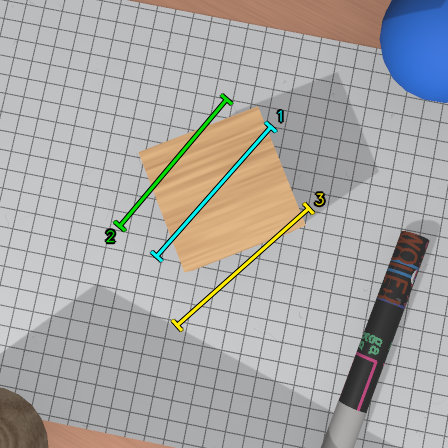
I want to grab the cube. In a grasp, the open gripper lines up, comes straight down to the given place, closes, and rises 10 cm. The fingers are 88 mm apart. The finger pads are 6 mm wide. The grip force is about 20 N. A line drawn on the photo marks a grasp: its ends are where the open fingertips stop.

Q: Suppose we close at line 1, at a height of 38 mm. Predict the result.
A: It's held firmly, and lifts cleanly.
